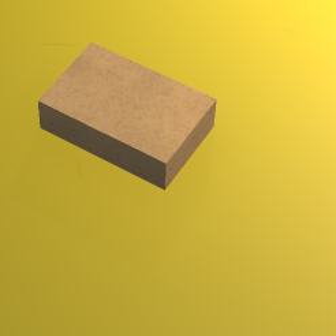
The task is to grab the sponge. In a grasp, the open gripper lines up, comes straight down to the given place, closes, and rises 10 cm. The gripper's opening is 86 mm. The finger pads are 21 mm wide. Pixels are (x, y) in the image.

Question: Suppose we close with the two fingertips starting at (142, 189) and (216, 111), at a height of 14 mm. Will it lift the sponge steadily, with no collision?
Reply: Yes.
